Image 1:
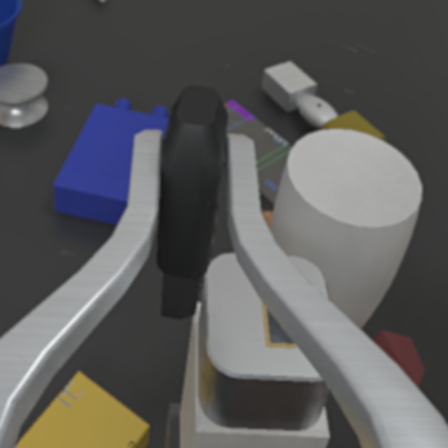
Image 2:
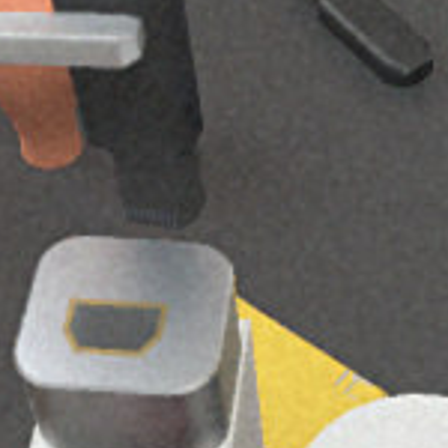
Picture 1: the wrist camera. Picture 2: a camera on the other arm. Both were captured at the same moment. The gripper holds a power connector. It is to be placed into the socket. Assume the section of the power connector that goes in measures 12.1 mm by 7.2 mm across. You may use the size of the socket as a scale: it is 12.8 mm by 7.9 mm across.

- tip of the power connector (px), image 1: x=182, y=294
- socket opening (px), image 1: x=285, y=315
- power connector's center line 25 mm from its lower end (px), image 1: x=188, y=219
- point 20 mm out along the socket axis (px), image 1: x=300, y=255
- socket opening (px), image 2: x=113, y=327
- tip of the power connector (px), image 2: x=161, y=210
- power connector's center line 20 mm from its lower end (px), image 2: x=142, y=118
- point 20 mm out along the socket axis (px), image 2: x=92, y=242
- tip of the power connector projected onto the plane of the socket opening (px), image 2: x=162, y=212
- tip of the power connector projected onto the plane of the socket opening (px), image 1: x=182, y=296
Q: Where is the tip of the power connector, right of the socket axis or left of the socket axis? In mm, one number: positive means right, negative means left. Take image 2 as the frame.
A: 10.5
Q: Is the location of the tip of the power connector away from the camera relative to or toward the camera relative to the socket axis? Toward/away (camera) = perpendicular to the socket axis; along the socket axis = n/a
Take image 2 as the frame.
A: away
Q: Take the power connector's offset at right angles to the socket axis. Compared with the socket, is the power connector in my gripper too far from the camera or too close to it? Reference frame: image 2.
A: It's too far from the camera.
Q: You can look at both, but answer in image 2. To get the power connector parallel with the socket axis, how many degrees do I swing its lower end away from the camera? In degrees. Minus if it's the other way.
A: 2
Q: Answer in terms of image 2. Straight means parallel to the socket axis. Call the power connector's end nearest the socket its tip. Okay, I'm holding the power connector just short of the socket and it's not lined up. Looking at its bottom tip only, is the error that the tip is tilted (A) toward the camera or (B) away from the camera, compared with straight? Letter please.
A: A
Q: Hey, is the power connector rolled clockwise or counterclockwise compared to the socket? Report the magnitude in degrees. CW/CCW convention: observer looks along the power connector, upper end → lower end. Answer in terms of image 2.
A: clockwise, 9°
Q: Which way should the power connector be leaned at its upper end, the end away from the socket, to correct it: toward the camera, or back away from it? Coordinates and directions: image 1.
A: Back away from it
